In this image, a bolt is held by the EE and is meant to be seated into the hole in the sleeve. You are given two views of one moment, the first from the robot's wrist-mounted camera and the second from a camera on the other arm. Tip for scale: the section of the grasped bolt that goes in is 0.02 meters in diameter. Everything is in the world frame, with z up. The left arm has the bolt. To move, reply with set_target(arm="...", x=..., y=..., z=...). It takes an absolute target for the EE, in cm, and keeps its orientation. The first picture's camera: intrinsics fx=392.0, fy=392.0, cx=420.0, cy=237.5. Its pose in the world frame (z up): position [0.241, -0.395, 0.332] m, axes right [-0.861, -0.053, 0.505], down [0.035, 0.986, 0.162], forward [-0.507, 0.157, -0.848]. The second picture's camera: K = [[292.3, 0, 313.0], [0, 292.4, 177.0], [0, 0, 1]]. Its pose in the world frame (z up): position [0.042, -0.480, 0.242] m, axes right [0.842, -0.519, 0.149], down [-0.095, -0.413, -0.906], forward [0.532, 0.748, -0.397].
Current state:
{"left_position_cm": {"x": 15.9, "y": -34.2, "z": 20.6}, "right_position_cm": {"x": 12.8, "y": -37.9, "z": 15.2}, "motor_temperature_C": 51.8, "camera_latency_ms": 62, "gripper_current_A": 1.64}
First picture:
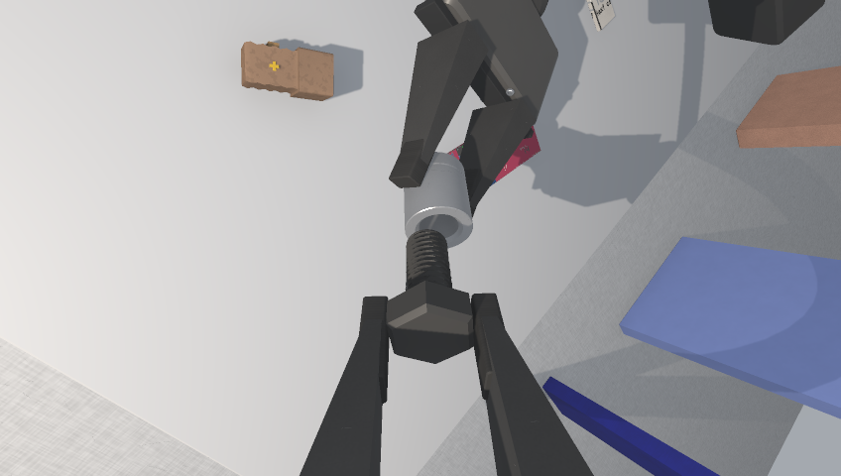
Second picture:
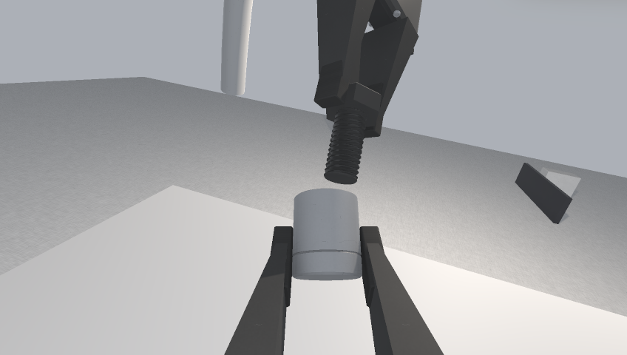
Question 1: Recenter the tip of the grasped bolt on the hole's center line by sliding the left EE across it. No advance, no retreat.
set_target(arm="left", x=15.1, y=-33.9, z=20.6)
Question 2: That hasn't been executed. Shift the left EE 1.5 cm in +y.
set_target(arm="left", x=15.9, y=-32.7, z=20.6)
